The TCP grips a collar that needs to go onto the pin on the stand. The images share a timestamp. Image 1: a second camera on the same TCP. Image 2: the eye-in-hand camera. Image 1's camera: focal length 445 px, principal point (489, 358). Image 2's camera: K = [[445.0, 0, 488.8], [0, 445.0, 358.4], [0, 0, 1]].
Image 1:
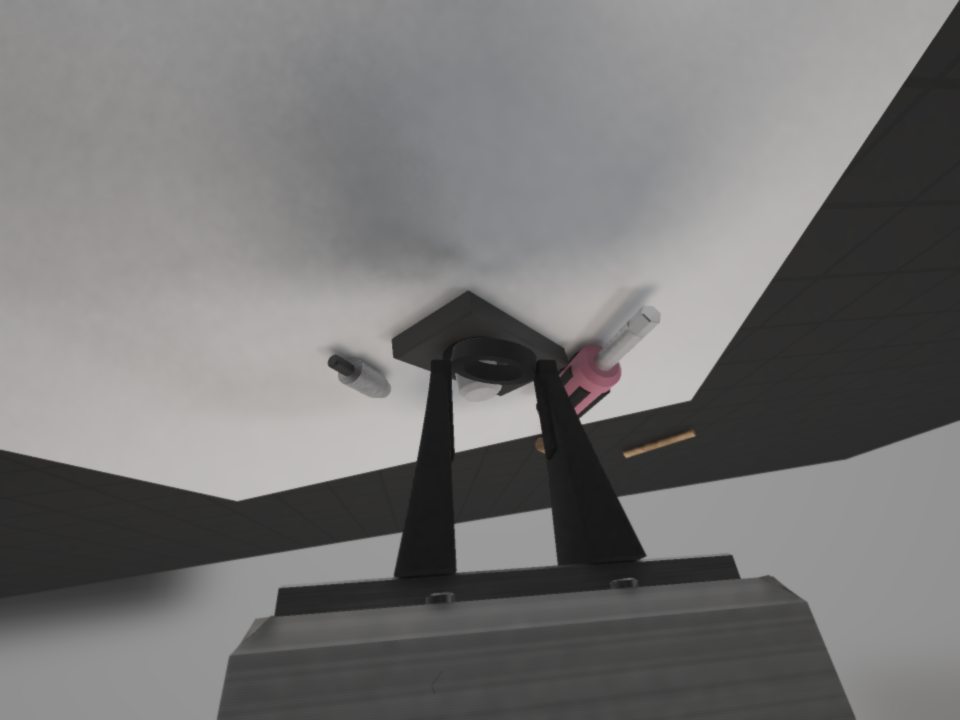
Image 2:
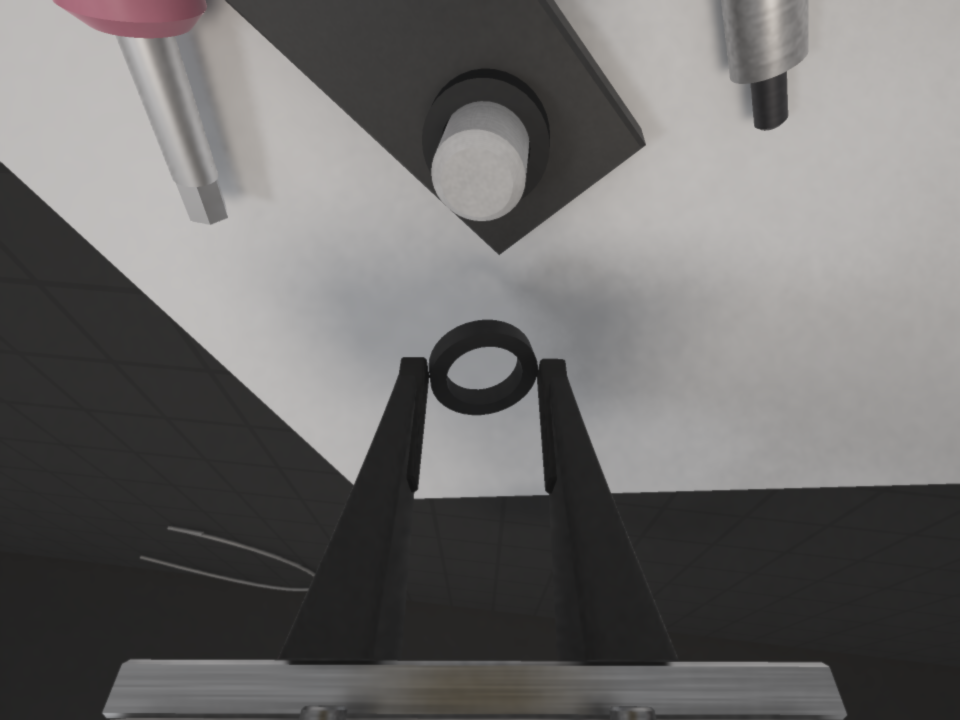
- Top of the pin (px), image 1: (480, 395)
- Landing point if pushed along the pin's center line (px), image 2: (483, 346)
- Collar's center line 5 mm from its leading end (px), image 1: (492, 370)
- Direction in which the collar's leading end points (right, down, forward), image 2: [-0.17, -0.63, 0.76]
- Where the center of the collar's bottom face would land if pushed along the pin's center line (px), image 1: (491, 339)
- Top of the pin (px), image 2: (476, 184)
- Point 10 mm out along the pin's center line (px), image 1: (485, 420)
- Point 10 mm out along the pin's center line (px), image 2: (468, 216)
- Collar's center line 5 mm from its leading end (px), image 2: (484, 376)
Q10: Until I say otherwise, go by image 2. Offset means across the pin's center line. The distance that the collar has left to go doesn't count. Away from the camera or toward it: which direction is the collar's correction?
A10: Toward the camera.
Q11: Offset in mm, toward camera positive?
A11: -40 mm
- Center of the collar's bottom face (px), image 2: (481, 362)
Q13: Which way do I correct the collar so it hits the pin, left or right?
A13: left
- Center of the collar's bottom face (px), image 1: (494, 354)
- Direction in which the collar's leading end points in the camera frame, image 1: [0.12, -0.93, 0.35]
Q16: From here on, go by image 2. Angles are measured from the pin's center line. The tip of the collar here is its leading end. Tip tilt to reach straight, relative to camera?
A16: 12° toward the camera.
